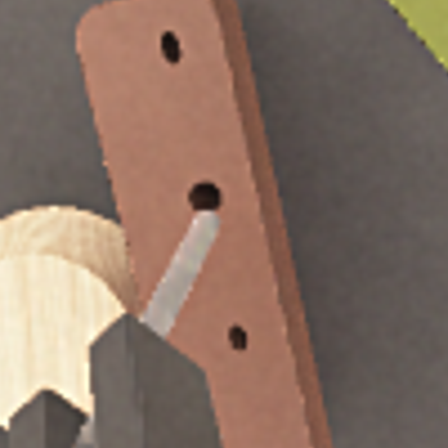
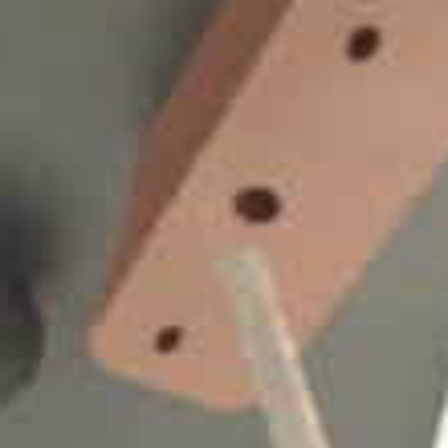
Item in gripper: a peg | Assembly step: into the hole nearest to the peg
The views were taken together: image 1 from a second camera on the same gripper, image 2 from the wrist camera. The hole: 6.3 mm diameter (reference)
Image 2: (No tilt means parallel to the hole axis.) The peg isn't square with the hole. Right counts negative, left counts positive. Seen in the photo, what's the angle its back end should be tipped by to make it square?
15°
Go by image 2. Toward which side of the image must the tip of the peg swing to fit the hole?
Right
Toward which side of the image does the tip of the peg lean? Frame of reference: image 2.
Left
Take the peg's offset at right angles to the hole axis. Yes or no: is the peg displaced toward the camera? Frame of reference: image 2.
Yes
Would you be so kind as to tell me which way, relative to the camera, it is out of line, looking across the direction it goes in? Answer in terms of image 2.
Toward the camera
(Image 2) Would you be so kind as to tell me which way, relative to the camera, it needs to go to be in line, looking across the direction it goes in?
Away from the camera
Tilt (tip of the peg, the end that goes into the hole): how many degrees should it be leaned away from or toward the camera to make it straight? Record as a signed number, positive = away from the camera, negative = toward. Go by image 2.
-10°
